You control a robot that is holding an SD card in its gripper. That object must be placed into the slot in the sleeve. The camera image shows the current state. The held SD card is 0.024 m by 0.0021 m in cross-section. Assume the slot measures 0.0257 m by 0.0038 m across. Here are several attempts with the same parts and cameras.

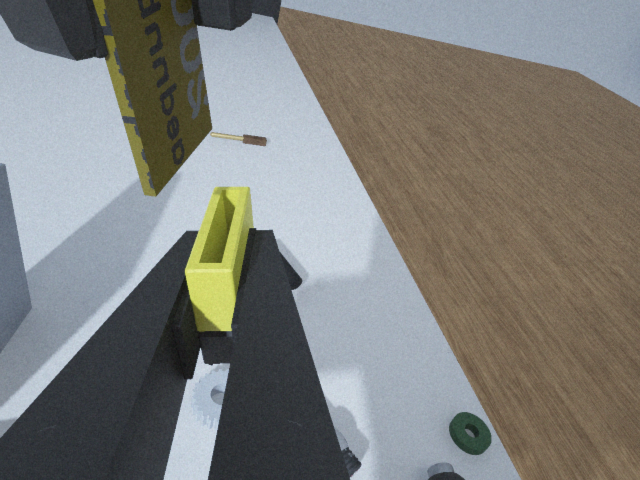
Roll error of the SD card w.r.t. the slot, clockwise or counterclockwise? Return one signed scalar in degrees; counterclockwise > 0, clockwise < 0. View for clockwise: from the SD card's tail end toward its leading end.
-13
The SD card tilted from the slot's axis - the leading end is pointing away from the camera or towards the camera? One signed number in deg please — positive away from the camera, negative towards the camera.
6
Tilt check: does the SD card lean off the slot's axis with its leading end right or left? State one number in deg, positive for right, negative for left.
1
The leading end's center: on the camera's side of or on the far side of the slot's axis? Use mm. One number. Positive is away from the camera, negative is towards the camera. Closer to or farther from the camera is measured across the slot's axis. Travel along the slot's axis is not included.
4

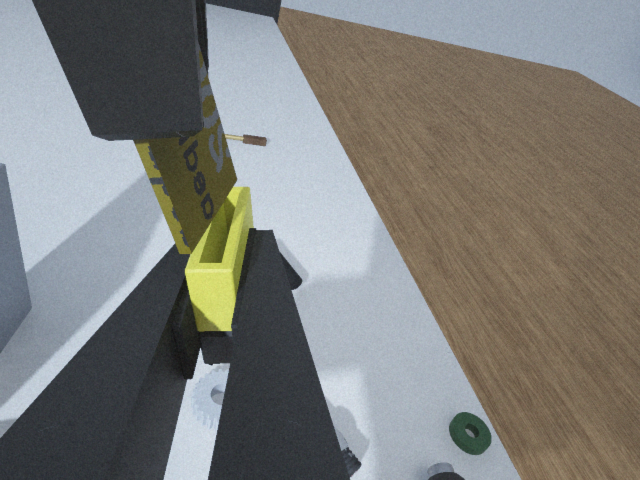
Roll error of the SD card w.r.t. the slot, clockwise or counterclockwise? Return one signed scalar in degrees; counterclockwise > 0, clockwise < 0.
-11
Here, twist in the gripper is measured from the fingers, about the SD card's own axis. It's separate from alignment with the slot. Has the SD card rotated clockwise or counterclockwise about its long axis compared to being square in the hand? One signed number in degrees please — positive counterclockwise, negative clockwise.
-19
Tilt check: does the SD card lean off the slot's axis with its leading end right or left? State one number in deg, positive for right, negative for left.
9
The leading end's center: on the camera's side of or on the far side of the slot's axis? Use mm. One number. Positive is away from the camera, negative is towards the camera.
-3

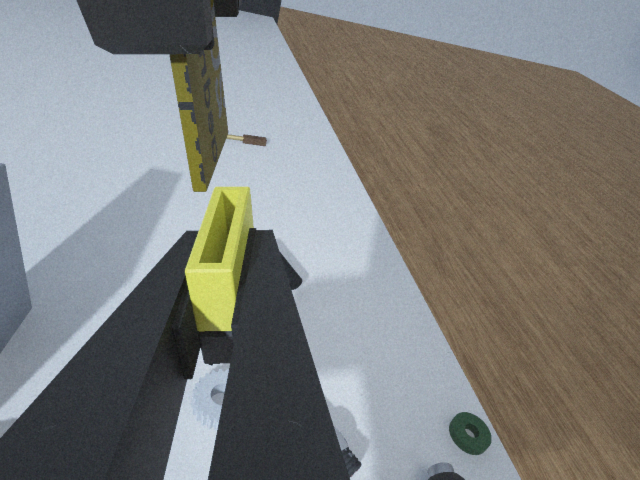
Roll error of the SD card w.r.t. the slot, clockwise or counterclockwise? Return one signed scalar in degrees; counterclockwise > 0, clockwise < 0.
0
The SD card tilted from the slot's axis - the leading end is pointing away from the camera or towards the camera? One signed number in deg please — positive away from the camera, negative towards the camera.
0
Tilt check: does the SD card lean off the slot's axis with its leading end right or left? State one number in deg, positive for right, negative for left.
0
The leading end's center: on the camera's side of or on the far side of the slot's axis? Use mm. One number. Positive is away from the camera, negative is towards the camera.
0

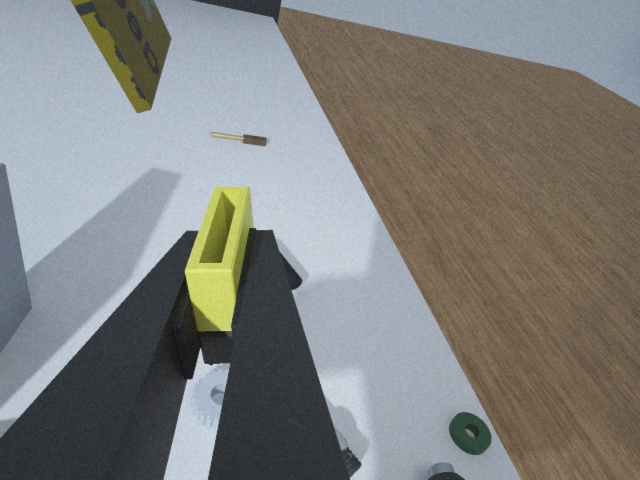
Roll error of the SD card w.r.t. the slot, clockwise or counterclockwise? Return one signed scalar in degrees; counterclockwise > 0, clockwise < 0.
4
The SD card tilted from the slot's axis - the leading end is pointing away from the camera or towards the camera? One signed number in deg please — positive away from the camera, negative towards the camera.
7
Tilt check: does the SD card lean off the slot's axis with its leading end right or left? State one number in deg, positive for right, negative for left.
16
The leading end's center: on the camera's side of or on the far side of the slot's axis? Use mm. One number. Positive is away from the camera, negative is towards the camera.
-1

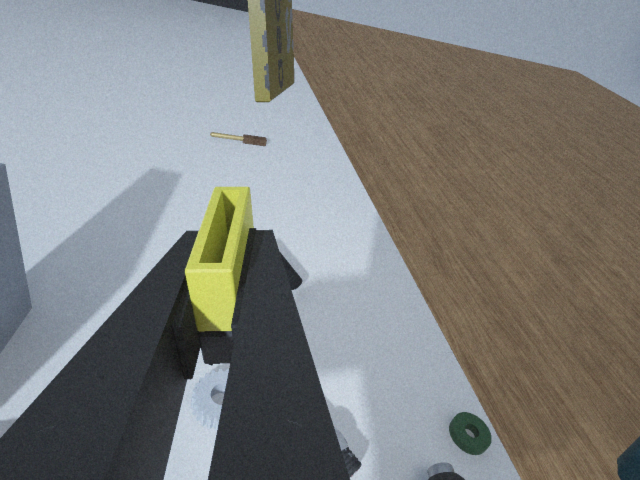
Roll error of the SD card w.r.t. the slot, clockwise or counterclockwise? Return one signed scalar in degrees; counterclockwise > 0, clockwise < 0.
-6
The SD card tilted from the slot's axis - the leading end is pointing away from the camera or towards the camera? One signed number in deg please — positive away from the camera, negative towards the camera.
-10
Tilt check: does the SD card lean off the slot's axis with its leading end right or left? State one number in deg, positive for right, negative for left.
-1
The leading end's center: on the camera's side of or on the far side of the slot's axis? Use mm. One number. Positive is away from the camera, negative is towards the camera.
-3
